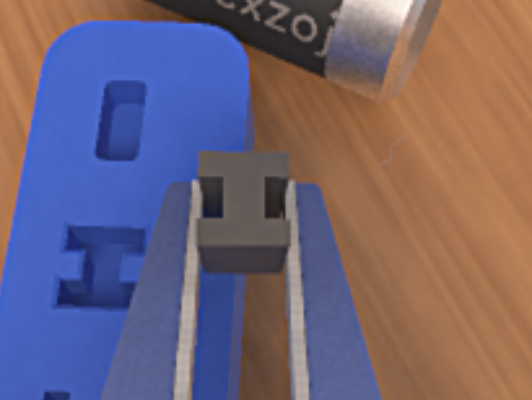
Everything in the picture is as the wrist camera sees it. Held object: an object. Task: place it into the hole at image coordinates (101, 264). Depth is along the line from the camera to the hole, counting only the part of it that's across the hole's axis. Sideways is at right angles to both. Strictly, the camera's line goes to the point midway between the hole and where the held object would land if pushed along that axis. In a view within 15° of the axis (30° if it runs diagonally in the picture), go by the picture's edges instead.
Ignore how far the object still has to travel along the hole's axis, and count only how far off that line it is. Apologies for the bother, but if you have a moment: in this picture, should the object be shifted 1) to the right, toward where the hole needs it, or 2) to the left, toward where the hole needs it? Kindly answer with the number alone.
2
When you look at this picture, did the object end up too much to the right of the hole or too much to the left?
right
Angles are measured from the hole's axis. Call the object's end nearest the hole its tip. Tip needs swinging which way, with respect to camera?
Toward the camera.
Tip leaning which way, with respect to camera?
Away from the camera.
